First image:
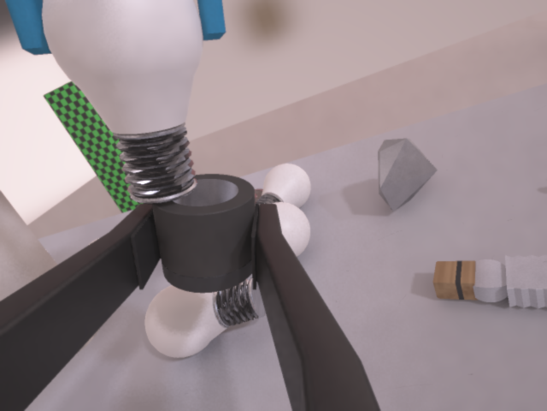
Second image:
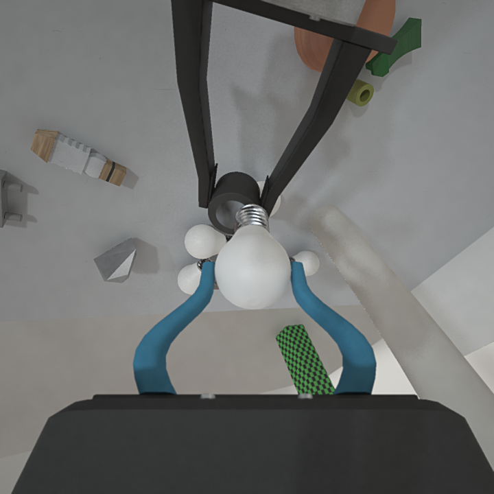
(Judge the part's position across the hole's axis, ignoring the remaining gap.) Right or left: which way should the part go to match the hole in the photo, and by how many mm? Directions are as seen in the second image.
Left, 15 mm

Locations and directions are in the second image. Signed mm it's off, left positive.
-15 mm

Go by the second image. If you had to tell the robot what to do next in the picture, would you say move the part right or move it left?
I'd say move it left.

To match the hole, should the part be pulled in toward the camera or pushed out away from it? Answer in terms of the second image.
Pushed out

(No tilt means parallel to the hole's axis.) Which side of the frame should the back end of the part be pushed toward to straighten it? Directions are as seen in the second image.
Left
